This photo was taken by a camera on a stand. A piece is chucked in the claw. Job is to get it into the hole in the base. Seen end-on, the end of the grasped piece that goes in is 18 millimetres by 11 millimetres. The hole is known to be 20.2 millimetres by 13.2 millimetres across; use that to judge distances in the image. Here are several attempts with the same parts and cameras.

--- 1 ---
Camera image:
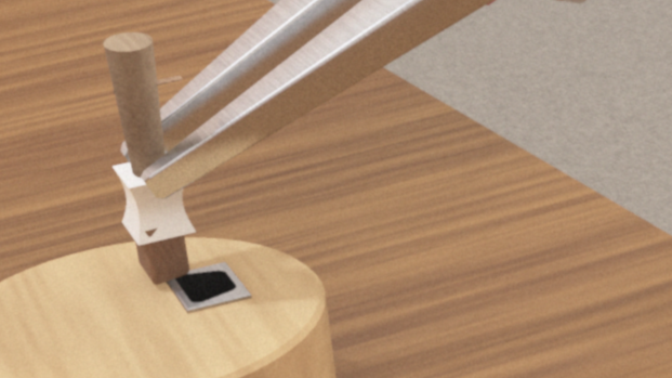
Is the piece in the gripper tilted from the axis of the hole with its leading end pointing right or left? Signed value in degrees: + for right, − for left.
0

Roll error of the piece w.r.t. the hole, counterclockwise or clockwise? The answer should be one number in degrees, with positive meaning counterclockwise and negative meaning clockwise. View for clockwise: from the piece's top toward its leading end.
0

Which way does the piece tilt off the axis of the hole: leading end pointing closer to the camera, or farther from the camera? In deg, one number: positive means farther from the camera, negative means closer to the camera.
0

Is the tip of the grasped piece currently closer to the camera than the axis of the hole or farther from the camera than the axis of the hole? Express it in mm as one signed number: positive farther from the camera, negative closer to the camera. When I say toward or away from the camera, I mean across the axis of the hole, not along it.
+14

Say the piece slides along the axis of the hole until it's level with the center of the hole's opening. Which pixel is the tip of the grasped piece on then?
x=165, y=270

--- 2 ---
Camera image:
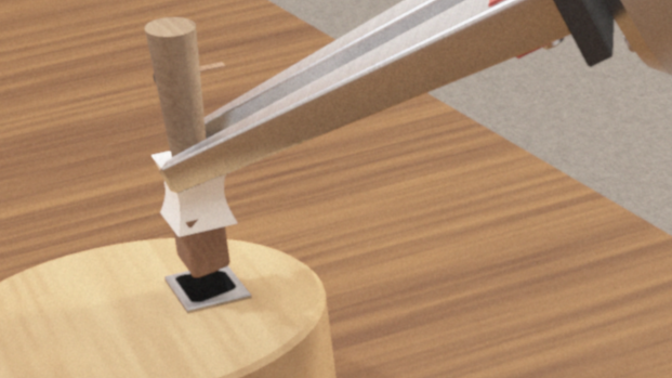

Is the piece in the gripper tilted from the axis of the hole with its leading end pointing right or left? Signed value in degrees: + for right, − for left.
0

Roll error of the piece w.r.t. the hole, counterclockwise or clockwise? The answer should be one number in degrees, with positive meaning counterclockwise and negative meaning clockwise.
0

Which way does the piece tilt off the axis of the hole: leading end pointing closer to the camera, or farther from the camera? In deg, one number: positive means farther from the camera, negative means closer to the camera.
0

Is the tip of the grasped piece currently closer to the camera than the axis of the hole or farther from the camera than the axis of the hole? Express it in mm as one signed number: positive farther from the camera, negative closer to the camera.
-1

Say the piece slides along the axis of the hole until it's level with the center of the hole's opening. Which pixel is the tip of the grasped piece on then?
x=208, y=285

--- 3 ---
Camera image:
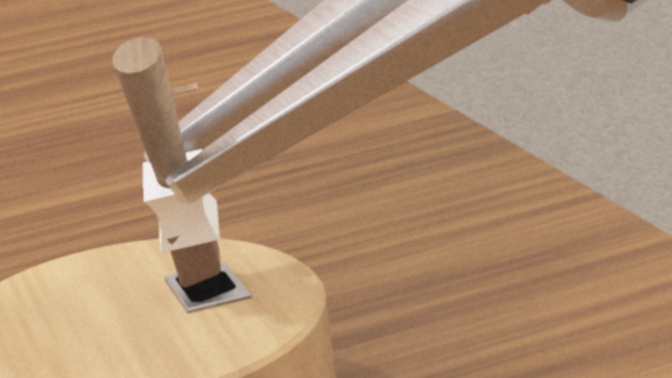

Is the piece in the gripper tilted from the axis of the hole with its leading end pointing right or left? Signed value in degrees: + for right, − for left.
+7

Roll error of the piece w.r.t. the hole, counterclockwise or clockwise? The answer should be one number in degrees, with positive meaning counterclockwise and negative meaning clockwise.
-15

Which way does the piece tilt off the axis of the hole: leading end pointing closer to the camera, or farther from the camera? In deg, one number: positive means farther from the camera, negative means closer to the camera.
+10

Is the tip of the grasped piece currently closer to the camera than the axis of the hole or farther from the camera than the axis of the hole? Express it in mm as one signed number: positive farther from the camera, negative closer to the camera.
+4

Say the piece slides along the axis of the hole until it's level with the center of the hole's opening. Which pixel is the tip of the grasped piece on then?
x=202, y=278

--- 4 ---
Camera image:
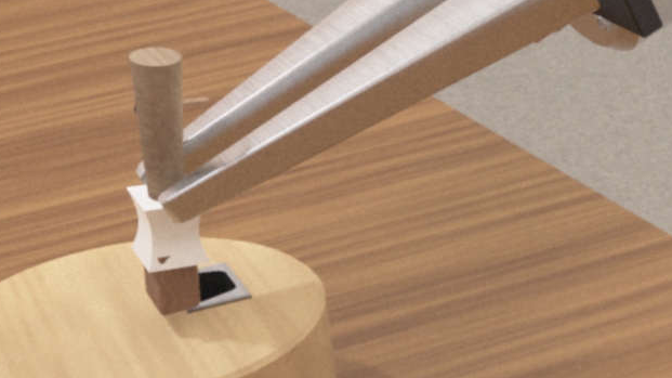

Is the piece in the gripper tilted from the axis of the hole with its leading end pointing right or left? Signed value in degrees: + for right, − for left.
-4

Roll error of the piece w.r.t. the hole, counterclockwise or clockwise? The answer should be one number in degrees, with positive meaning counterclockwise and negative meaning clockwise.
0

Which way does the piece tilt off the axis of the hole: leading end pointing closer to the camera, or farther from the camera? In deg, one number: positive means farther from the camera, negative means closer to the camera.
-2

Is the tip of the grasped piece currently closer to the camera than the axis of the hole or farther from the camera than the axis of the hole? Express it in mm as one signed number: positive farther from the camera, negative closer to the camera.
-15

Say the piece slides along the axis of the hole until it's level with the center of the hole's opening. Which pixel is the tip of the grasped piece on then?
x=176, y=313

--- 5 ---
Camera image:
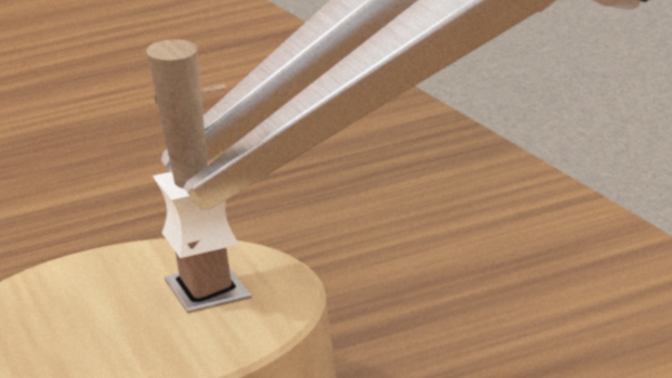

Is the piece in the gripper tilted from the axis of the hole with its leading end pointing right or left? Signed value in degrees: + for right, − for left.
0

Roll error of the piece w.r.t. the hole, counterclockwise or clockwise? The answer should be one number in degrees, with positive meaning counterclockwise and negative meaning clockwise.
0

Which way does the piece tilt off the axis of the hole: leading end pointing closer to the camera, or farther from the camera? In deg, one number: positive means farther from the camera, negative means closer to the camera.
0

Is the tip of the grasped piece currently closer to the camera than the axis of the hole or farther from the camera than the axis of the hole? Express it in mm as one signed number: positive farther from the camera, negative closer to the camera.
0

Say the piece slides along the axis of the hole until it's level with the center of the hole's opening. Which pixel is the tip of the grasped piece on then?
x=207, y=284

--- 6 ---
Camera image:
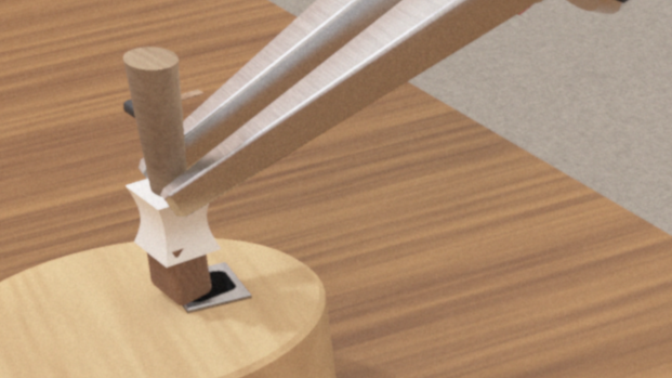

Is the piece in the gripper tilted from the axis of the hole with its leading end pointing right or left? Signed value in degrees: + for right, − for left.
-1

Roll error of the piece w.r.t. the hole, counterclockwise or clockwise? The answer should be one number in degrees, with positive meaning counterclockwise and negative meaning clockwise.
+11

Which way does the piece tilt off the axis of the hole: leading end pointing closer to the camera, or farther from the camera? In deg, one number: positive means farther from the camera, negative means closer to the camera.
+3

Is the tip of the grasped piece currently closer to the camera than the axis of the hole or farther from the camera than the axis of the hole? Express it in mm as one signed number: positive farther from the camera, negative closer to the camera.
-3

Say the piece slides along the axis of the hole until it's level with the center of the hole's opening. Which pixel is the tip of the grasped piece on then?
x=184, y=292

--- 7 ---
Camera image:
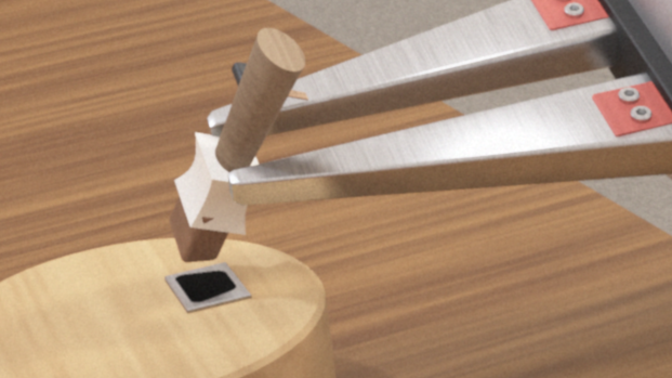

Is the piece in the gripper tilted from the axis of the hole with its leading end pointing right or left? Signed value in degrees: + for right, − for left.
-27

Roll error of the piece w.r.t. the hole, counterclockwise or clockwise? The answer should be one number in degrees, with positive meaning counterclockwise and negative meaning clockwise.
0

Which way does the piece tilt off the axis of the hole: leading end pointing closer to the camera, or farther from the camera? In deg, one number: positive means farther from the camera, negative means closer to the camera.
+17

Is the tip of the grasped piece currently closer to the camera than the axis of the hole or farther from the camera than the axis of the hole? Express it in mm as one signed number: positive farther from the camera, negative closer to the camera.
+10

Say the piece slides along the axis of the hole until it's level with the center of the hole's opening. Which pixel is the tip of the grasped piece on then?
x=197, y=271

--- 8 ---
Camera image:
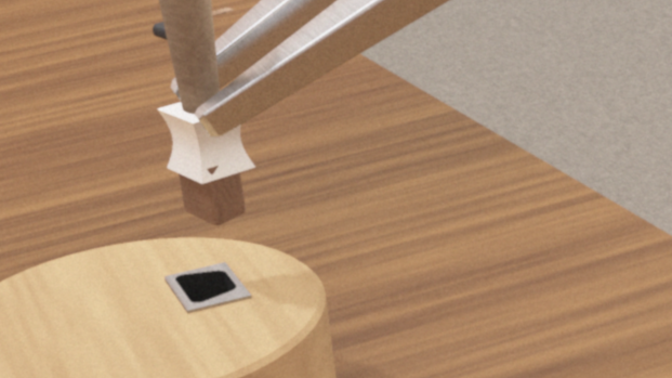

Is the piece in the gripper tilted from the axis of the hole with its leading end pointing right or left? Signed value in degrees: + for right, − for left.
0

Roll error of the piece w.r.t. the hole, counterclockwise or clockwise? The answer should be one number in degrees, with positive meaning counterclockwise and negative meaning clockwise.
+14

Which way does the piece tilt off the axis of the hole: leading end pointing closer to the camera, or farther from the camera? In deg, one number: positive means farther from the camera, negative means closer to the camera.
-2

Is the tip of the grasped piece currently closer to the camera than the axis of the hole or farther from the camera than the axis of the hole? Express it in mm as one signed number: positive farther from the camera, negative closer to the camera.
+1

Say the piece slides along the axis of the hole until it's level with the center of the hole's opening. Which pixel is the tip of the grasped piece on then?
x=227, y=279
